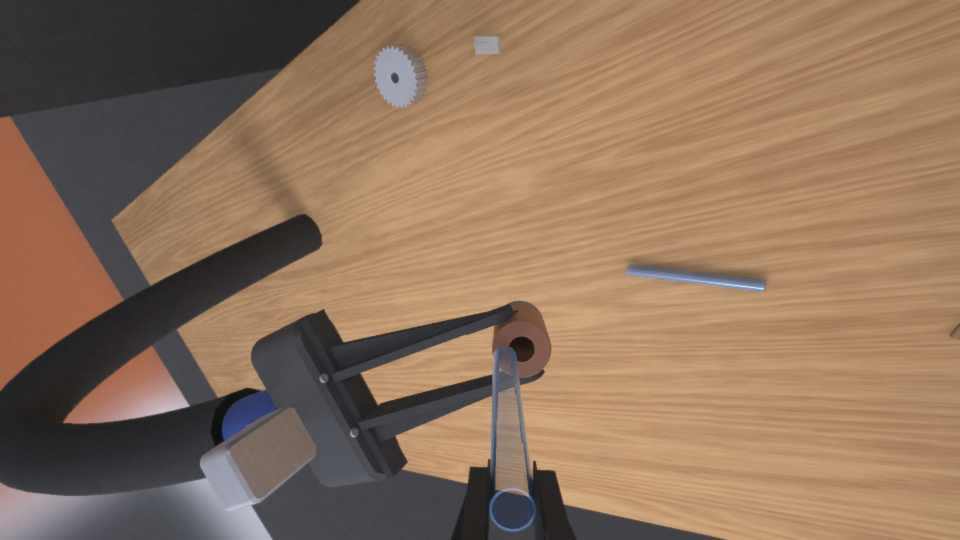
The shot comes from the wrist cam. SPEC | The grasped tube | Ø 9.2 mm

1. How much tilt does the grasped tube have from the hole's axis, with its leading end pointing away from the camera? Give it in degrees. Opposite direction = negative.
0

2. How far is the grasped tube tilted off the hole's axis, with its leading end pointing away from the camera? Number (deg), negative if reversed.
0

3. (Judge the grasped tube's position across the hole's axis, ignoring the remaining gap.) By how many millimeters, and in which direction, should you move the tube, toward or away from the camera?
1.6 mm toward the camera

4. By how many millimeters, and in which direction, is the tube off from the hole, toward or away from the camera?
1.6 mm away from the camera
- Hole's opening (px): (521, 349)
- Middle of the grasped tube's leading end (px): (504, 356)
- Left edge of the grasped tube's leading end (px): (493, 357)
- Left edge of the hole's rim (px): (508, 349)
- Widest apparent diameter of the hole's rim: 26 px
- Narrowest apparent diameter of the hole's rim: 25 px
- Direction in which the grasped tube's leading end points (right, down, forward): [0.04, -0.12, 0.99]
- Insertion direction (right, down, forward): [0.06, -0.13, 0.99]
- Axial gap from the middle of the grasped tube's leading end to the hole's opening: 4.3 mm
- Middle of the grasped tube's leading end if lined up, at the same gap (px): (521, 352)
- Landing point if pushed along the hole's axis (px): (504, 353)
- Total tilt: 1°
